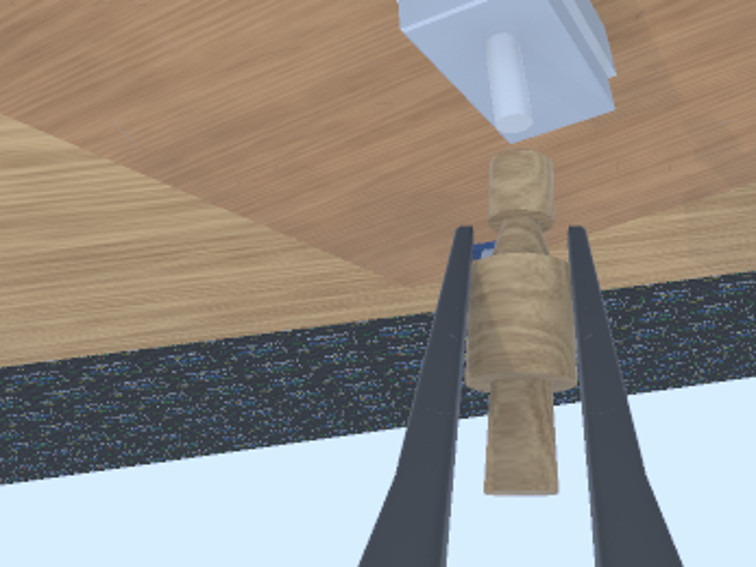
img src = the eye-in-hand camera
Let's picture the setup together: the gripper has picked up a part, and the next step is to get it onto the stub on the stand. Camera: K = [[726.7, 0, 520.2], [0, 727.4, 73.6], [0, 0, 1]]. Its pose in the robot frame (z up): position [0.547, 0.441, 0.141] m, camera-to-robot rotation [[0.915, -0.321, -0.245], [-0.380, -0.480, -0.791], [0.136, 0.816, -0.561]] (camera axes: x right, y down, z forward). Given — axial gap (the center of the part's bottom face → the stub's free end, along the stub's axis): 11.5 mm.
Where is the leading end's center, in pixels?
(521, 163)
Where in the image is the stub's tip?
(514, 123)
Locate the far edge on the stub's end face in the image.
(515, 133)
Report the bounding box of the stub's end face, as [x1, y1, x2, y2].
[495, 113, 532, 133]
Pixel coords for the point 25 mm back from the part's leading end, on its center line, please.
(521, 276)
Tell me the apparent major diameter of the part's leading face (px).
63
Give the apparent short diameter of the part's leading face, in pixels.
29
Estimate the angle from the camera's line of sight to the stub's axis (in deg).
60
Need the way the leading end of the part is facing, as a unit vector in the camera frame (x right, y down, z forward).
[0.00, -0.83, 0.56]
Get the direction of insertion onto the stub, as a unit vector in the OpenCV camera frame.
[-0.14, -0.82, 0.56]
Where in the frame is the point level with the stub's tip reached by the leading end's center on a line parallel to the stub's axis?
(514, 118)
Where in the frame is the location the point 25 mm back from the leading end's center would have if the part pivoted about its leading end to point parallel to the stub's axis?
(538, 274)
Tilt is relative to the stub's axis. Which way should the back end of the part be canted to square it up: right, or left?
It should be canted right.
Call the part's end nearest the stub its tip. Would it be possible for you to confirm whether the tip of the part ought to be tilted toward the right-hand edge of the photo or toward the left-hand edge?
It ought to be tilted toward the left-hand edge.
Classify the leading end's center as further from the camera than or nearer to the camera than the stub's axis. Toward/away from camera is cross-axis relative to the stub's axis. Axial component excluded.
Nearer
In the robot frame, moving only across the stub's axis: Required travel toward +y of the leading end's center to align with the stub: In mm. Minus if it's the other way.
-2.1
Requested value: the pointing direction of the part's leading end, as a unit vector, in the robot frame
[0.13, -0.04, -0.99]
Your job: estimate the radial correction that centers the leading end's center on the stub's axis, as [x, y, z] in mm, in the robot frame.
[-0.9, -2.1, 0.0]
